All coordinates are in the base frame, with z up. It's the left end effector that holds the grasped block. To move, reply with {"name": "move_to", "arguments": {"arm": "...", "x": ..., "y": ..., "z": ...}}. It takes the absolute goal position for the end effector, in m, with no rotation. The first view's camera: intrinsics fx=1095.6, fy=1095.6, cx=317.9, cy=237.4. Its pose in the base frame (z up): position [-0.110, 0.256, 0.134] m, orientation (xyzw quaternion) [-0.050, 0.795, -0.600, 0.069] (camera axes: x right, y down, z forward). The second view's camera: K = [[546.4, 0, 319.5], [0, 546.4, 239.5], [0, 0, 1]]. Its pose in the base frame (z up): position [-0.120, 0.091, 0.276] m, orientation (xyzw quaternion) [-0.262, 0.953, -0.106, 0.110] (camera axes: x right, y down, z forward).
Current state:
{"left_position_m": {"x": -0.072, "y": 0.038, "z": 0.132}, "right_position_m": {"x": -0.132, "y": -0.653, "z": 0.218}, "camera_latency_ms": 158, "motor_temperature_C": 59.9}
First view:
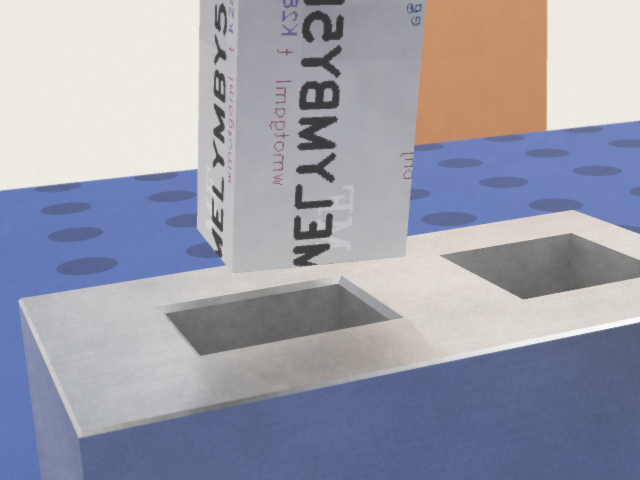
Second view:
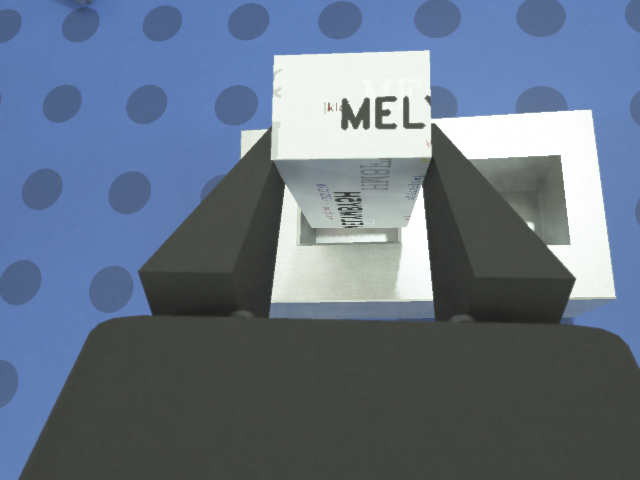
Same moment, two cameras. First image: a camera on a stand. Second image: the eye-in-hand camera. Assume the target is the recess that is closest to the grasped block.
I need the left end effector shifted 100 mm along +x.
{"name": "move_to", "arguments": {"arm": "left", "x": 0.028, "y": 0.038, "z": 0.132}}
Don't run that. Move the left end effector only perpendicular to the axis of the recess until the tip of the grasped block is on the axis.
{"name": "move_to", "arguments": {"arm": "left", "x": -0.067, "y": 0.041, "z": 0.132}}
